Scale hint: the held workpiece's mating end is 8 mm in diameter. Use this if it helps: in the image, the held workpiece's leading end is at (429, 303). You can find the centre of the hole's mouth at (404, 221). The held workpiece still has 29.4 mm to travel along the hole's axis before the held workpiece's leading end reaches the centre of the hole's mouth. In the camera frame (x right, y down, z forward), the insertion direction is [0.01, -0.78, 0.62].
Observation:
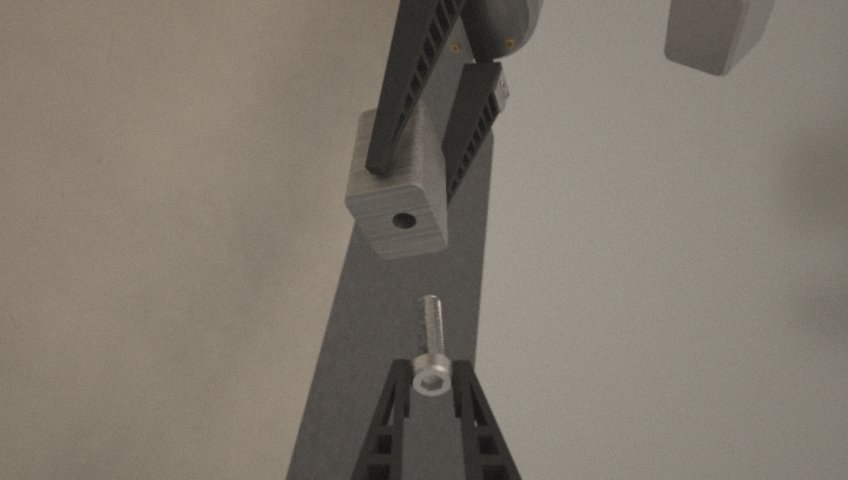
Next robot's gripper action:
Swing the held workpiece's back end 22° to the far side, pivoting on its tip. Move the held workpiece 10 mm left and 10 mm to the near side. Then slide it straight in.
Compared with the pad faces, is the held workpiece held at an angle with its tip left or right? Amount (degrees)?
0°
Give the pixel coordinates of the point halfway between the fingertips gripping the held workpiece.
(431, 366)
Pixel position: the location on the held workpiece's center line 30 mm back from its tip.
(431, 368)
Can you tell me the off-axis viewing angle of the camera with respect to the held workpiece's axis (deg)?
39°
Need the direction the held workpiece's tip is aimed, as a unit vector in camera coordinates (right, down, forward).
[-0.01, -0.50, 0.87]
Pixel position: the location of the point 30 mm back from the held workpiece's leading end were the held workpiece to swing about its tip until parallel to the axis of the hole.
(428, 388)
